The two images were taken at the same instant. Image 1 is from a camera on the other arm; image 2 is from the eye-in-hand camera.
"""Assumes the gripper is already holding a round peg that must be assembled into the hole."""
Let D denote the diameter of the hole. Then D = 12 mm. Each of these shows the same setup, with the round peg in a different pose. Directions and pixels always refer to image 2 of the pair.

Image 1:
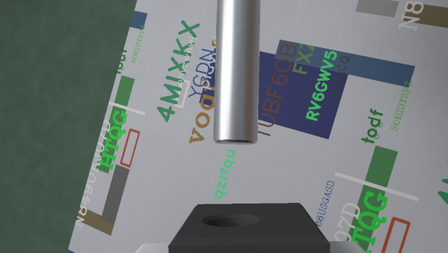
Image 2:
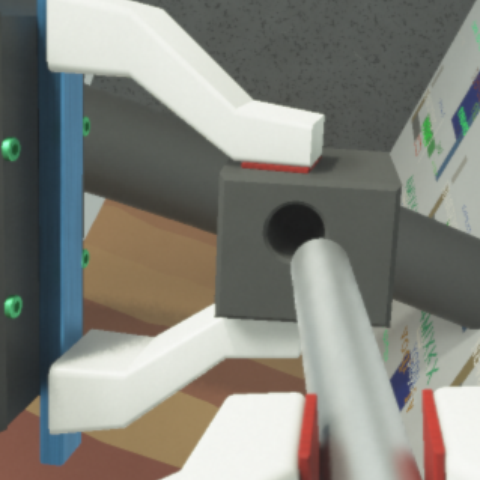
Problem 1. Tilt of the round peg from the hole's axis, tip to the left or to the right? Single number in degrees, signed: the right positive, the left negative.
-5
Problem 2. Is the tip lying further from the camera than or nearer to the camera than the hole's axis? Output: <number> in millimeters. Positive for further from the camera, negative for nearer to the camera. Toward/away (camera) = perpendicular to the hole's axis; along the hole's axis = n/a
+1.0
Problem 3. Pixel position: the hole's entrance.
(295, 233)

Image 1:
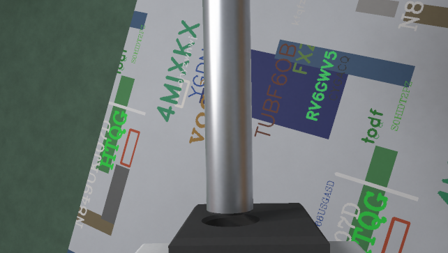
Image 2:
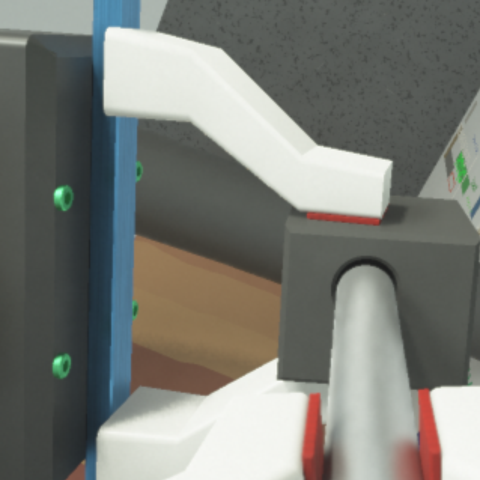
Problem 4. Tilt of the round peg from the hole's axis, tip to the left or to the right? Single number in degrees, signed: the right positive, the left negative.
0
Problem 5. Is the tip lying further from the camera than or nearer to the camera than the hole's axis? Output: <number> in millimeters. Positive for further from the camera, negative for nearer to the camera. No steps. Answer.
-0.1
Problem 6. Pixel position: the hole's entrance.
(366, 290)

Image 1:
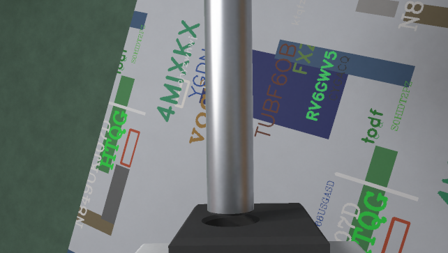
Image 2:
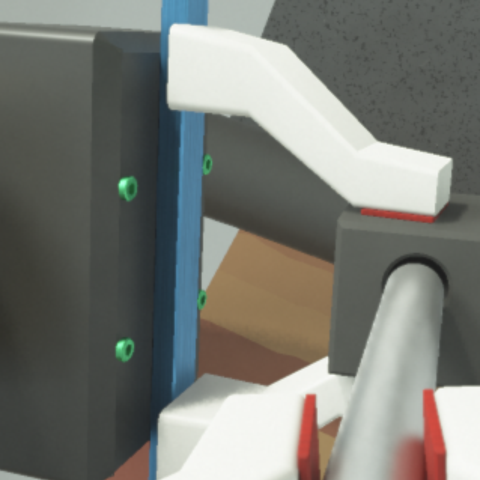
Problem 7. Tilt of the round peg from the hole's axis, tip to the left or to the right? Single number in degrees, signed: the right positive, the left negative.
0
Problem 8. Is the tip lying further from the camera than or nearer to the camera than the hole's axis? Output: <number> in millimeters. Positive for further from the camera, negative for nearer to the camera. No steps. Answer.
+0.1
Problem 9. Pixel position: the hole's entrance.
(416, 287)

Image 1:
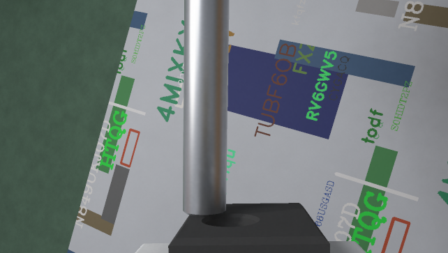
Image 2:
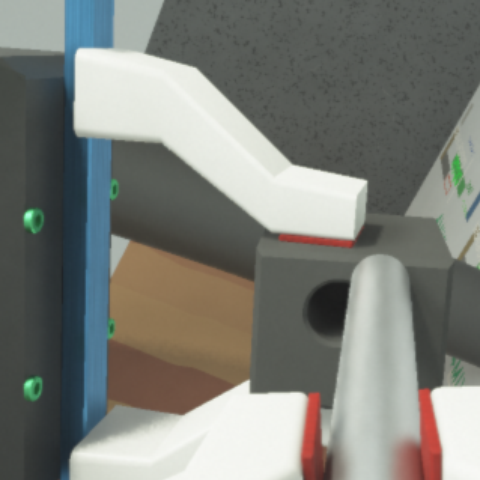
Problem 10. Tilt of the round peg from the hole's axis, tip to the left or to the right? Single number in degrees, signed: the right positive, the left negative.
+2
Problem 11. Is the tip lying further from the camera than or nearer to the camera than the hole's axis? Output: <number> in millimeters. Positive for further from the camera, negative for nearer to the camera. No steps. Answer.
-6.3
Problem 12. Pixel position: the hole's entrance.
(338, 313)
